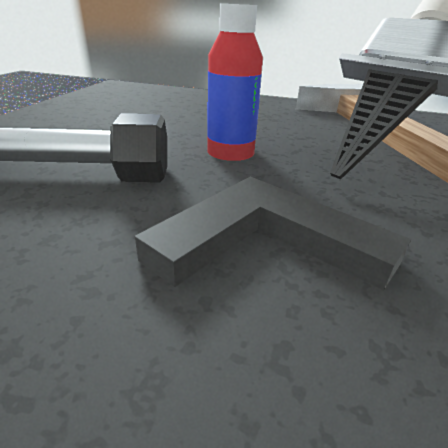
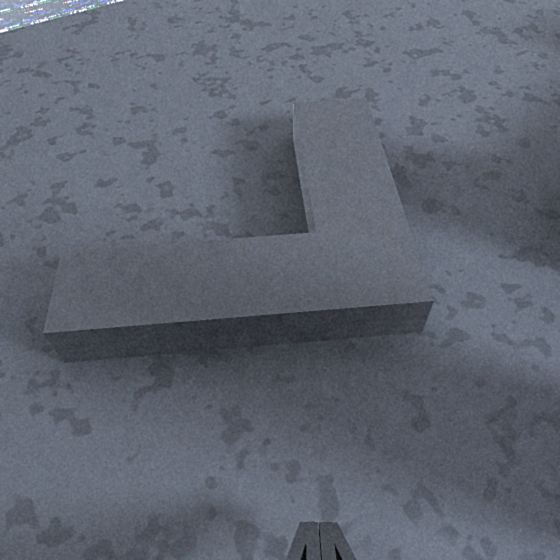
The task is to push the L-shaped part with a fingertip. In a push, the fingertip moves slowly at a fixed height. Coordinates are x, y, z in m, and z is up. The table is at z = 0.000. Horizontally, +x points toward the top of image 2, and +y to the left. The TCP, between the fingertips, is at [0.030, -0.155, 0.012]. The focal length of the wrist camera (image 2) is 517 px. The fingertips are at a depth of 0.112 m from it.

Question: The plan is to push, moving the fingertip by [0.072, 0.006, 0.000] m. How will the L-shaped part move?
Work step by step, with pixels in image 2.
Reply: The push goes from [318, 532] to [288, 272].
In image 2, it goes mostly up.
The center of mass is at [285, 240]. Projected to the push's height, it's at [285, 233].
The push's line passes through the center of mass.
Pushing up, through the center of mass, slides it with almost no turn.
Answer: It slides along with almost no turn.
